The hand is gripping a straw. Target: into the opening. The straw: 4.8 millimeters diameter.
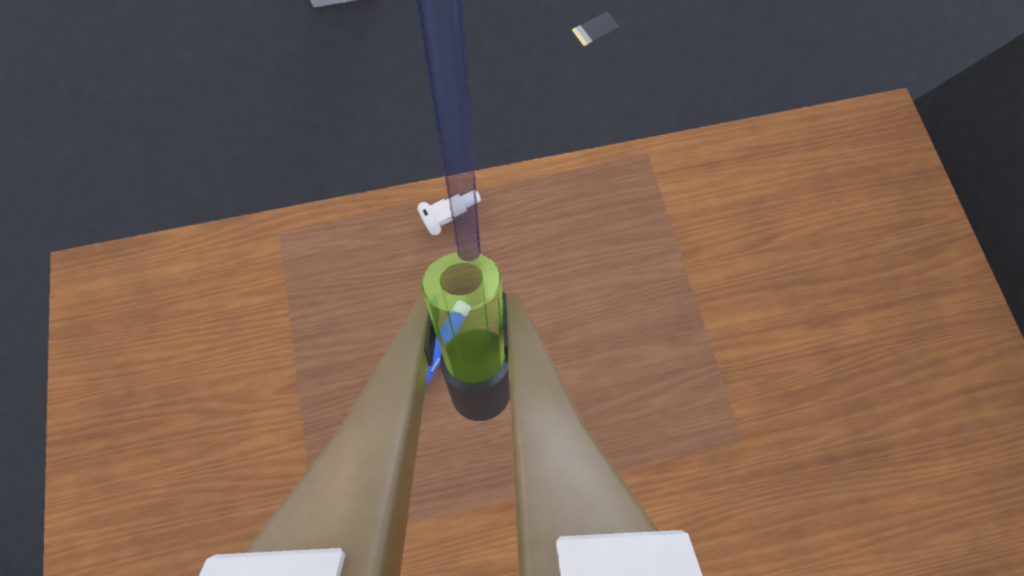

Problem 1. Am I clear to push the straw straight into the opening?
Not yet. Swing the straw's rear end 6° to the far side, pivoting on its tip. Shift the straw 2.3 mm left and 4.3 mm to the near side. Then slide it straight in.
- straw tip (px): (469, 252)
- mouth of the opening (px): (461, 278)
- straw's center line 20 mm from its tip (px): (459, 168)
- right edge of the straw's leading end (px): (480, 250)
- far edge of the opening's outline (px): (459, 263)
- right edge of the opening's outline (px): (482, 275)
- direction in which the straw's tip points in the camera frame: [-0.02, 0.56, 0.83]
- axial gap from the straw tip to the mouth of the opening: 2.7 mm
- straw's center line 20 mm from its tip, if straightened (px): (456, 161)
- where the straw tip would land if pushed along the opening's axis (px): (470, 261)
